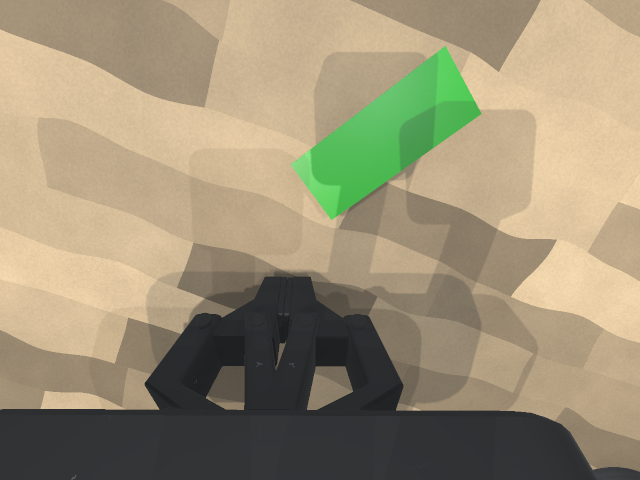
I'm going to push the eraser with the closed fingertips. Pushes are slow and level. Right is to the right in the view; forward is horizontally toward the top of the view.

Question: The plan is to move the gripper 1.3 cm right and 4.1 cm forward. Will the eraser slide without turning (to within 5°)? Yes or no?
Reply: No
